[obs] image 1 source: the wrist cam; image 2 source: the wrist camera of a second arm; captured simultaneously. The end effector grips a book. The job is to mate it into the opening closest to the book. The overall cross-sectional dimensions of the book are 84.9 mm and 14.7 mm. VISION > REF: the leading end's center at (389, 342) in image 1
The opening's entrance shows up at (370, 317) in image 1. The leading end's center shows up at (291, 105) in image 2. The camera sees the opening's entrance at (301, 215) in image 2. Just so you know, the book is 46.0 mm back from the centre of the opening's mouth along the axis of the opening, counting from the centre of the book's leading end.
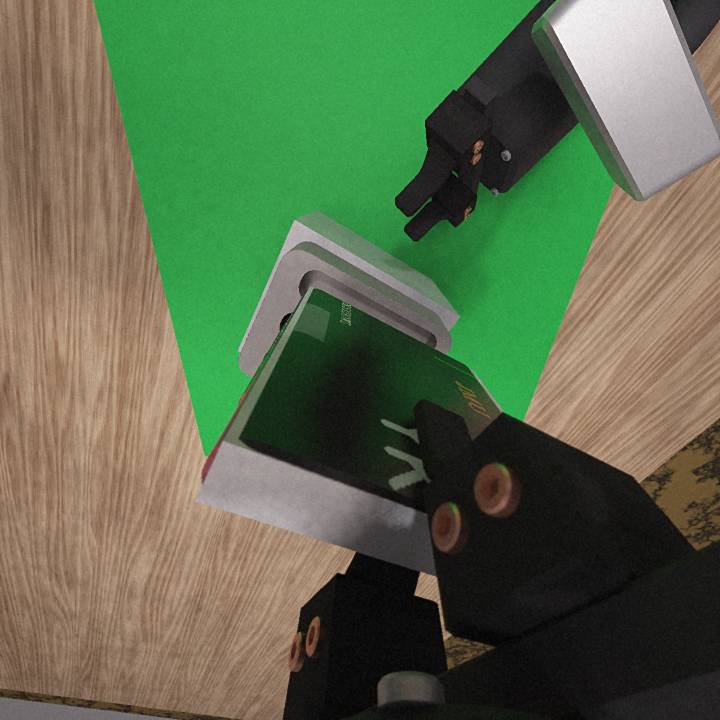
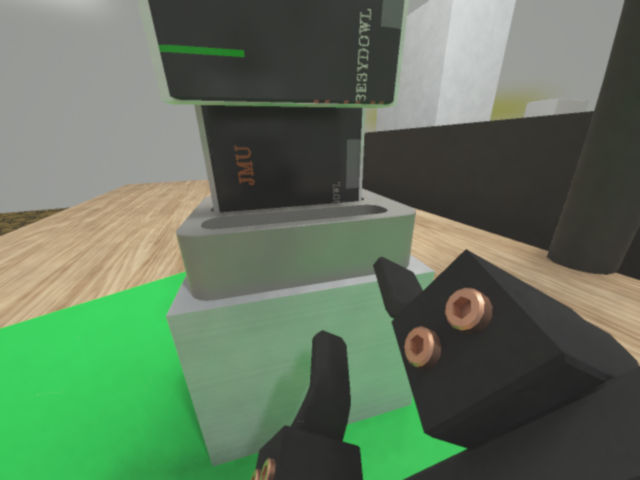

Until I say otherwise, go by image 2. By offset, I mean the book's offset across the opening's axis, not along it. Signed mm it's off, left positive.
1.6 mm

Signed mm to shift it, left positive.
-1.6 mm

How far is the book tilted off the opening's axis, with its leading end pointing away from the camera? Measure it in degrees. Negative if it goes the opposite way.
+3

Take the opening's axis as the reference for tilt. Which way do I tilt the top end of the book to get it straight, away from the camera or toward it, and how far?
Away from the camera, 3 degrees

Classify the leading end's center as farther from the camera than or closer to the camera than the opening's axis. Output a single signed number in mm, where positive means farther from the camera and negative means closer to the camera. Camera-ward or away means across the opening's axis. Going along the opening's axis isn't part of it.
-9.2

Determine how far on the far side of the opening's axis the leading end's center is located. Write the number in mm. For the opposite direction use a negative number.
-9.2

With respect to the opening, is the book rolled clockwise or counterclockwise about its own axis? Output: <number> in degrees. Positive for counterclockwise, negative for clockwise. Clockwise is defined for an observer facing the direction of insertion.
+1

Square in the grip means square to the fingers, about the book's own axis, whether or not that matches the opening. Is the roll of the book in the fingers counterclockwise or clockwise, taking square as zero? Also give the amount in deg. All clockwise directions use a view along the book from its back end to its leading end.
0 degrees

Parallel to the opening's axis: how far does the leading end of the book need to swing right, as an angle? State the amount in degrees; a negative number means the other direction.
+1

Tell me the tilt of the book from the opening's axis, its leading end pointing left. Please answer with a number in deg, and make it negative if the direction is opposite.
+1
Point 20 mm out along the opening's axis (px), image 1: (371, 331)
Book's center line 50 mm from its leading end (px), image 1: (406, 406)
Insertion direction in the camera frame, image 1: [0.00, -0.46, 0.89]
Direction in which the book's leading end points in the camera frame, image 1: [-0.04, -0.42, 0.91]
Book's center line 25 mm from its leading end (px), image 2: (287, 20)
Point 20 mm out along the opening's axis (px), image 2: (299, 172)
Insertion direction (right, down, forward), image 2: [0.02, 0.93, 0.37]
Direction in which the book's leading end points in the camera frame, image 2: [0.00, 0.91, 0.42]
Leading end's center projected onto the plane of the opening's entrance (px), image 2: (297, 220)
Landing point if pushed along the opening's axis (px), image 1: (383, 307)

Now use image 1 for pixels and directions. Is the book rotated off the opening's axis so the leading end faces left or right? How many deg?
Left, 2 degrees

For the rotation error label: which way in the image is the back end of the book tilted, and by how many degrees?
Right, 2°

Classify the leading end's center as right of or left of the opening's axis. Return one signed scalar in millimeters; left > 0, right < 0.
-7.8

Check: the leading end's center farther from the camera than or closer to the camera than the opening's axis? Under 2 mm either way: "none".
Closer
